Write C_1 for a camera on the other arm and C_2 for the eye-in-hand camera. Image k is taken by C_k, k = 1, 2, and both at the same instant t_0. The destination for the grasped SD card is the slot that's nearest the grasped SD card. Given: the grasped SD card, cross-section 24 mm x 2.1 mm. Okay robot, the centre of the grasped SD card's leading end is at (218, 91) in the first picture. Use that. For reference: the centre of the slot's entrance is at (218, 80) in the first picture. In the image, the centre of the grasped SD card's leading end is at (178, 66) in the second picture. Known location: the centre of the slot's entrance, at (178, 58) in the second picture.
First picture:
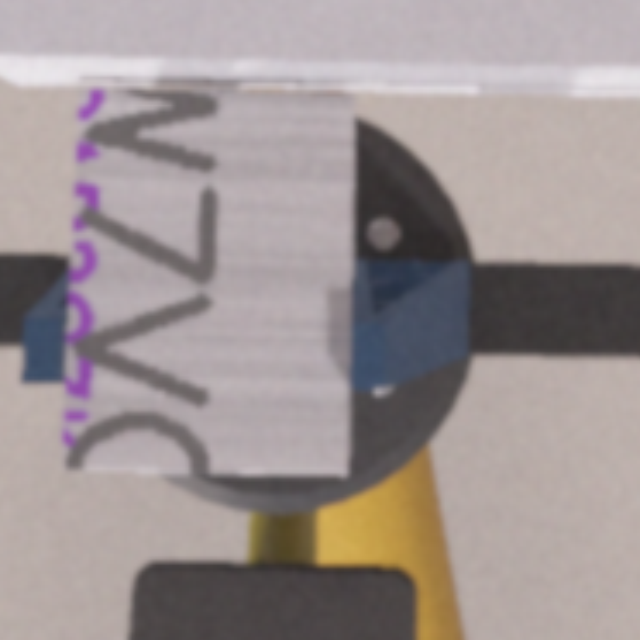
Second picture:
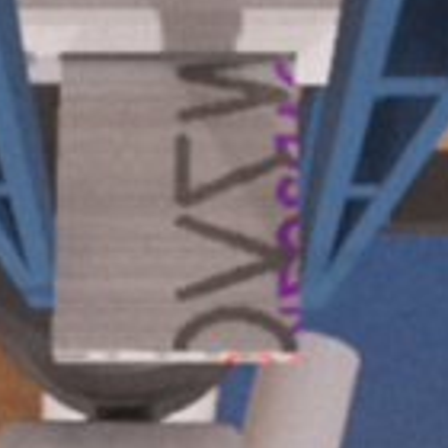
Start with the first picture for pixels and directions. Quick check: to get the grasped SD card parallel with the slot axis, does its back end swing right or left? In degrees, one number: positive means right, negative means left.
0.0
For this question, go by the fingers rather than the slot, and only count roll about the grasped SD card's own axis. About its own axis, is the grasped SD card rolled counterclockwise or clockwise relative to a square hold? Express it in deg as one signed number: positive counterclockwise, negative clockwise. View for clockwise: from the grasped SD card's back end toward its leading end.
0.0
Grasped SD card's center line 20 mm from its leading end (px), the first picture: (210, 325)
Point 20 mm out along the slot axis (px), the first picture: (211, 313)
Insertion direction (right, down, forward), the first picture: [0.02, -0.99, 0.15]
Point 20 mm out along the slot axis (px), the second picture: (177, 235)
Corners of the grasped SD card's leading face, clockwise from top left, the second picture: (61, 60), (295, 60), (293, 72), (63, 72)
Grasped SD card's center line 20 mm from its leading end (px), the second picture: (177, 244)
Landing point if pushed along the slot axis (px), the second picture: (178, 58)
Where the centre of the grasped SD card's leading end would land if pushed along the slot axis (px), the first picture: (218, 80)
